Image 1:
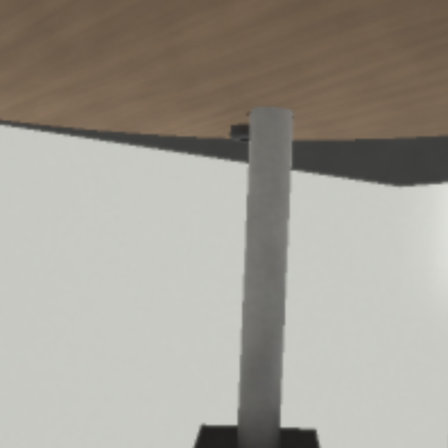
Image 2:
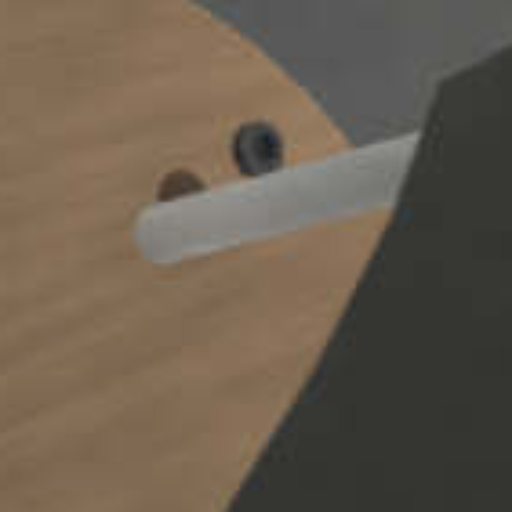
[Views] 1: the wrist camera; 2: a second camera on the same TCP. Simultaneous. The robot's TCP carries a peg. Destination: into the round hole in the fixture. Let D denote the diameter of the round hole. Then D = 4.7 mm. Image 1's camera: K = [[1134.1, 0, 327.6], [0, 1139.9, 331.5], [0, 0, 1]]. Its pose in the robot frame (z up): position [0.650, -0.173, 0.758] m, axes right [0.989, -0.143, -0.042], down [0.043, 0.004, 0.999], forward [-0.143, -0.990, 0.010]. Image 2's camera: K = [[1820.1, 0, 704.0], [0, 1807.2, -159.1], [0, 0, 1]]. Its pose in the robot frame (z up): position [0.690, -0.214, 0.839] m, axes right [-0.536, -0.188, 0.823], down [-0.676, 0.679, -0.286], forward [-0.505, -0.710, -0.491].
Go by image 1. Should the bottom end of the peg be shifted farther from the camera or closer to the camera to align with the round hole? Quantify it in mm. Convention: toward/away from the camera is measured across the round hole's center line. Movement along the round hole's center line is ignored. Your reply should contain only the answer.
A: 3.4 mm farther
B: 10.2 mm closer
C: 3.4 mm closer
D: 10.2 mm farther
A
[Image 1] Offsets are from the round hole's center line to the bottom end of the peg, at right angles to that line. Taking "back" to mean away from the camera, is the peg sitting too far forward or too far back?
too far forward
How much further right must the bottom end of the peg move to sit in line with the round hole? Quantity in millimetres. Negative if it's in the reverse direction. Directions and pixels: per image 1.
-0.2
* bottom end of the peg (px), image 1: (272, 110)
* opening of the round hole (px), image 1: (269, 115)
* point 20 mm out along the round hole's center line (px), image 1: (261, 323)
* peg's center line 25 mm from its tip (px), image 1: (260, 378)
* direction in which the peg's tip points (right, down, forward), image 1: [0.04, -1.00, -0.01]
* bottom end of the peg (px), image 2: (158, 234)
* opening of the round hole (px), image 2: (184, 202)
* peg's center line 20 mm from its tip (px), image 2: (372, 177)
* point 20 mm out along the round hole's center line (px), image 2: (394, 145)
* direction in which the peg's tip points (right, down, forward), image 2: [-0.82, 0.29, 0.49]
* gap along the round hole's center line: 0.2 mm
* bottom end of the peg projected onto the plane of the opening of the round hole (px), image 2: (156, 235)
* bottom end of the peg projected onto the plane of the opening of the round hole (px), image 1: (272, 109)
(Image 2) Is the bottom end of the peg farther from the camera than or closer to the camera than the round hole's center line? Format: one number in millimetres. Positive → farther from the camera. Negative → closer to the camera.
-3.0
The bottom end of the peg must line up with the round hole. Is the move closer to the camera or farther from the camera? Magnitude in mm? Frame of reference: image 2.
farther, 3.0 mm
